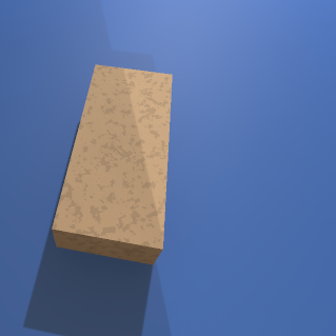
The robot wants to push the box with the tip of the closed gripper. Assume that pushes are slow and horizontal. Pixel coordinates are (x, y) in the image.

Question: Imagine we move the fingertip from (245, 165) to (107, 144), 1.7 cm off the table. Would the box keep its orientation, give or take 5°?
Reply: Yes.
